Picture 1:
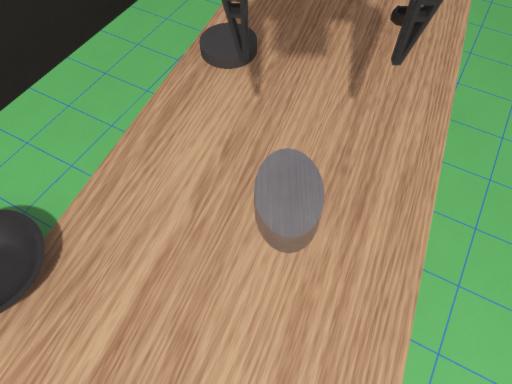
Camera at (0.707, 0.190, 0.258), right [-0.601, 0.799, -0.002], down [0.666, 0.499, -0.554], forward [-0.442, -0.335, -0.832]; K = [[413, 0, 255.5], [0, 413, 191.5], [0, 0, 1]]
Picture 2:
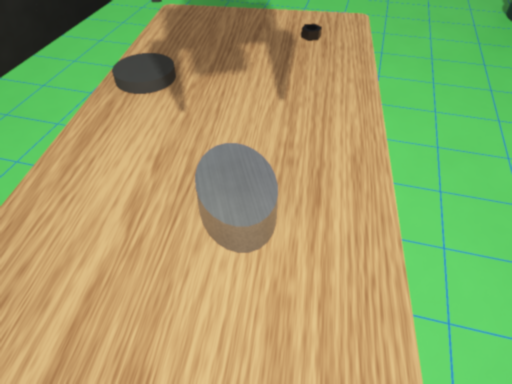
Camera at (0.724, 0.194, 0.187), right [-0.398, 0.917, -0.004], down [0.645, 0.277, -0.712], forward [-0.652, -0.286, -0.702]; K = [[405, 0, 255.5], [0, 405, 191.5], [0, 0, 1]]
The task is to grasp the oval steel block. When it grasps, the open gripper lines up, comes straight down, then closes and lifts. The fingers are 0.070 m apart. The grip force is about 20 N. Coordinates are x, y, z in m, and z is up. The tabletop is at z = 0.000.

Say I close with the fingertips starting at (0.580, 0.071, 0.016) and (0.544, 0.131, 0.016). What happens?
It's held firmly, and lifts cleanly.
